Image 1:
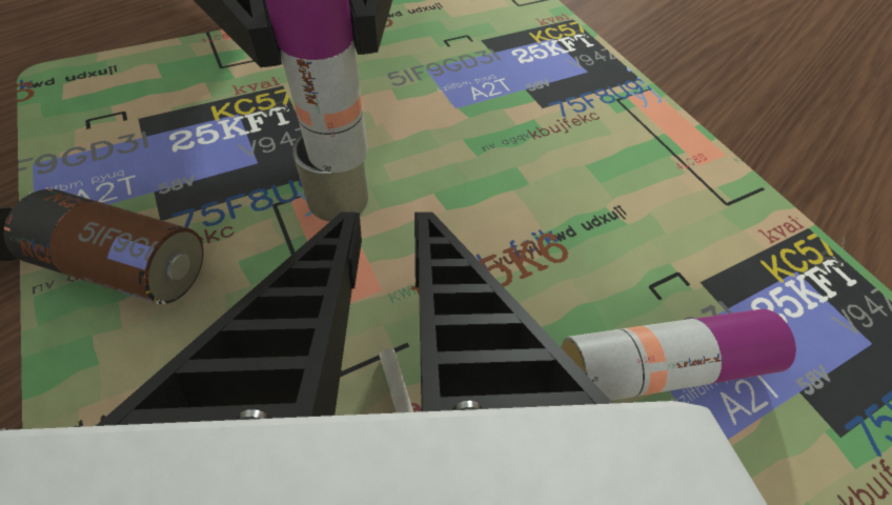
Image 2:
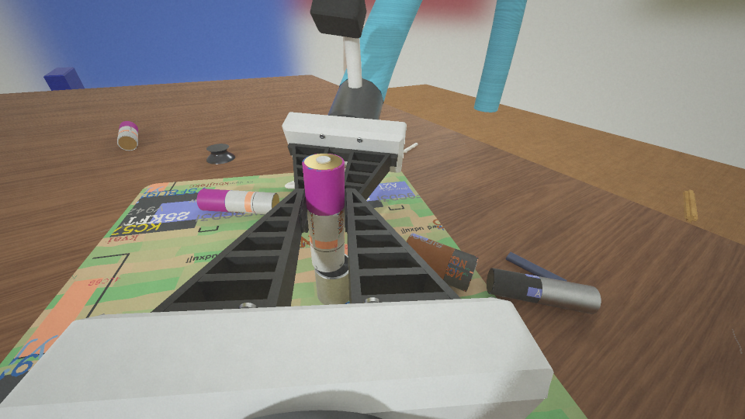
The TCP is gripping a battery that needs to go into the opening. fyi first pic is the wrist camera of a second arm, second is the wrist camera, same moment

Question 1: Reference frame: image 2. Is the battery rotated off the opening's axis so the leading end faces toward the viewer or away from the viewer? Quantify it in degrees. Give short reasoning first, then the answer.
If it were straight, the battery would be seen about 45° from end-on
It's seen about 45° from end-on
Its upper end leans 45 - 45 = 0°
So: 0°
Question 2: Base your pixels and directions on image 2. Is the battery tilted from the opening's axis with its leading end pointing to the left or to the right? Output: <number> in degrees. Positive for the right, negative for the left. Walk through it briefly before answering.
Leading end at (328, 260)
50 mm back along its center line: (325, 194)
If it were straight, that would be at (324, 195)
The difference has a component of 1.0 px to the right
At about 1.85 px/mm, that's 1.0 / 1.85 = 0.5 mm
Its upper end leans asin(0.5 / 50) = 1° that way, so its leading end points to the left
So: -1
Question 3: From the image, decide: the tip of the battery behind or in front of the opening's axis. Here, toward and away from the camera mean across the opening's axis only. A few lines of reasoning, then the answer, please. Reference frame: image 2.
Image 2: leading end at (328, 260), opening at (333, 264)
Image 1: leading end at (338, 152), opening at (327, 147)
Let g be the gap along the axis, d the offset away from image 2's camera, and s the offset to the right in image 2
s ≈ -3.1 mm
In image 2 it looks 2.6 mm out along the axis: 0.7 g + 0.72 d + 0.01 s = 2.6
In image 1 it looks -1.9 mm out along the axis: 0.74 g - 0.67 d - 0.06 s = -1.9
Solving: g = 0.3 mm, d = 3.4 mm
So: behind
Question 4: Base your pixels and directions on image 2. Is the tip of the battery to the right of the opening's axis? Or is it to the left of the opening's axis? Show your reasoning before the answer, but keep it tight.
Leading end at (328, 260), opening at (333, 264)
Gap along the axis ≈ 0.3 mm
Pushed straight in, it lands at (328, 260)
Its miss has a component of 4.8 px to the left
Scale that way ≈ 1.56 px/mm
Offset = 4.8 / 1.56 = 3.1 mm
So: left
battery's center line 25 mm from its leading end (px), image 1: (326, 93)
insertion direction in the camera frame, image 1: [-0.07, 0.57, 0.82]
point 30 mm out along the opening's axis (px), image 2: (331, 227)
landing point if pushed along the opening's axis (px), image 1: (338, 152)
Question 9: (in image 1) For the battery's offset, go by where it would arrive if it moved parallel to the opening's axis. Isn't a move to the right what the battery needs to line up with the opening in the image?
No
